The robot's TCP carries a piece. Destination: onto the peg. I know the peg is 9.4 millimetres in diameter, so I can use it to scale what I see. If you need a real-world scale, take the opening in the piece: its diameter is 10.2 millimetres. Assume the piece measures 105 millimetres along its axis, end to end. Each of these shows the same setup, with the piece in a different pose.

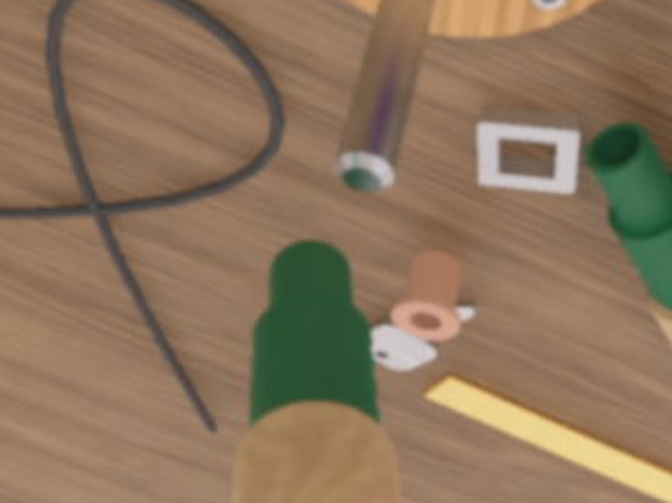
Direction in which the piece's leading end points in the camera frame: [0.02, -0.54, 0.84]

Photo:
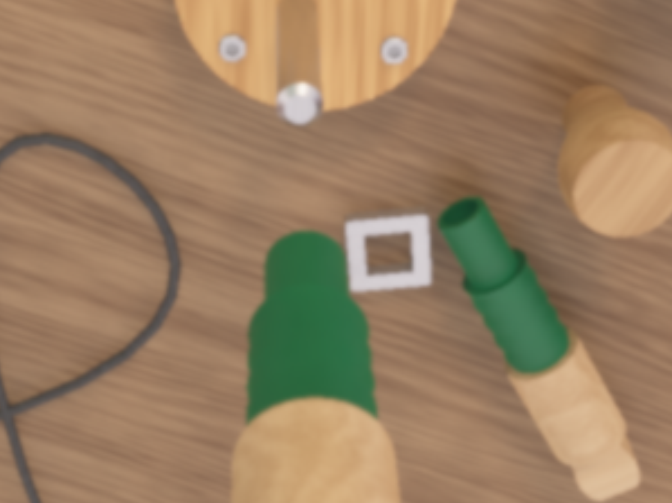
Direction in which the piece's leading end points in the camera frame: [0.01, -0.56, 0.83]

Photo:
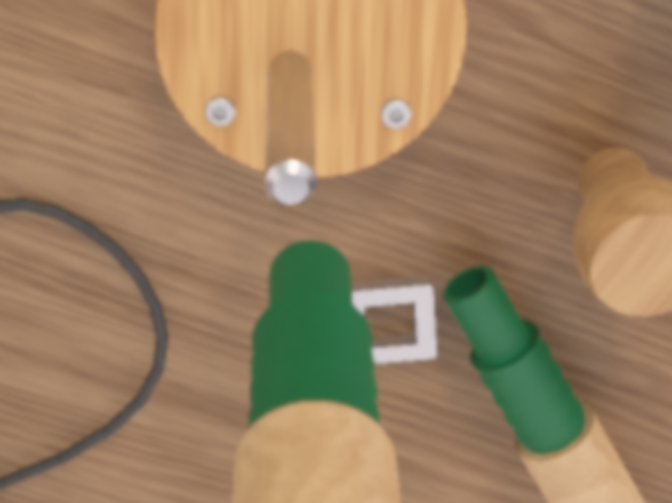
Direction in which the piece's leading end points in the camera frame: [0.02, -0.54, 0.84]

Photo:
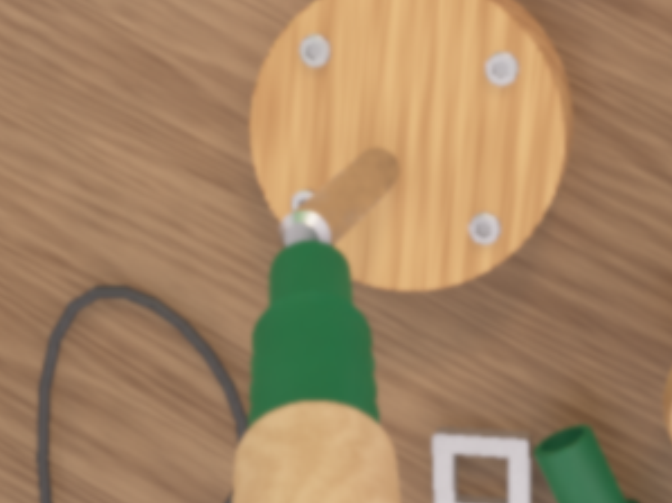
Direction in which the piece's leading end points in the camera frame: [0.02, -0.54, 0.84]

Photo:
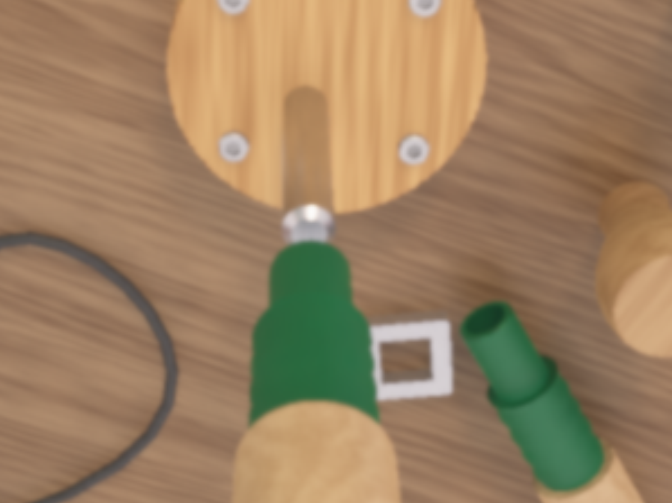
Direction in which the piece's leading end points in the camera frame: [0.02, -0.54, 0.84]

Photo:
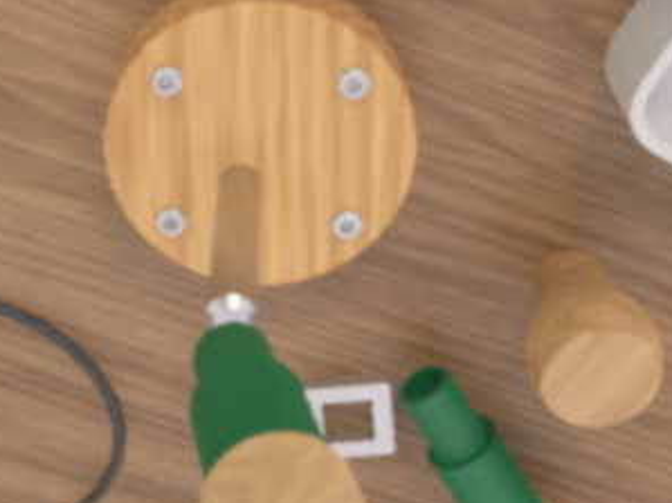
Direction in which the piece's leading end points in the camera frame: [-0.14, -0.37, 0.92]
